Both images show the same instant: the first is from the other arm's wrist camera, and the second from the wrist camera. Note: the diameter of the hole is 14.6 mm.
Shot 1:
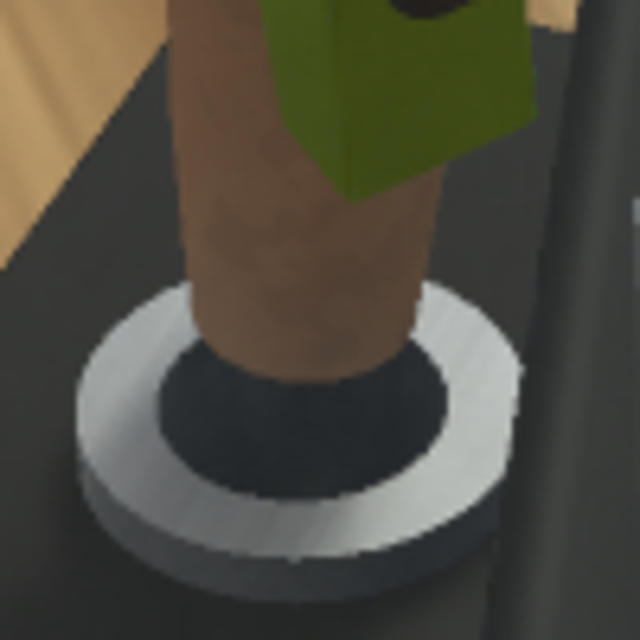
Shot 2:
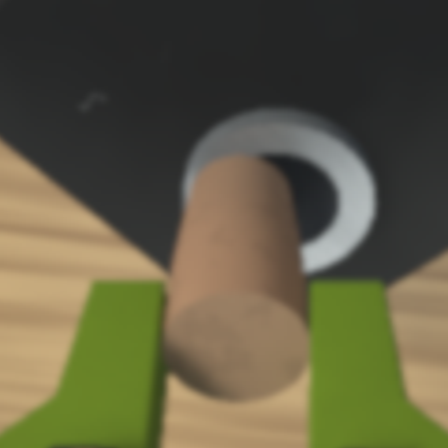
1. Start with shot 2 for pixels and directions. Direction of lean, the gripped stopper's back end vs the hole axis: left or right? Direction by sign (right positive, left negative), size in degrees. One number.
2
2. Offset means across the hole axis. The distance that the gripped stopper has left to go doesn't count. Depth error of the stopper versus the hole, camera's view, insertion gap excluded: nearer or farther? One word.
nearer
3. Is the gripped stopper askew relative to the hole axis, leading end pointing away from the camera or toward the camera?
Away
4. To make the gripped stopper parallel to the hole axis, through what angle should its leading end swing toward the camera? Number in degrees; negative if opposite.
3
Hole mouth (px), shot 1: (302, 402)
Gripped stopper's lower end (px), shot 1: (304, 305)
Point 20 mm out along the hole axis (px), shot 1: (291, 68)
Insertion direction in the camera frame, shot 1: [0.02, 0.91, 0.40]
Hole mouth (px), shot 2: (278, 203)
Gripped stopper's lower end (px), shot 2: (240, 197)
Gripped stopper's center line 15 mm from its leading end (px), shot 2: (238, 279)
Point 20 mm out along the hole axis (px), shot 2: (273, 320)
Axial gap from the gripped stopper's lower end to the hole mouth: 2.0 mm
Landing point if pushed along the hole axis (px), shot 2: (241, 186)
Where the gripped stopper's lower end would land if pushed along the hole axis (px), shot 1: (305, 337)
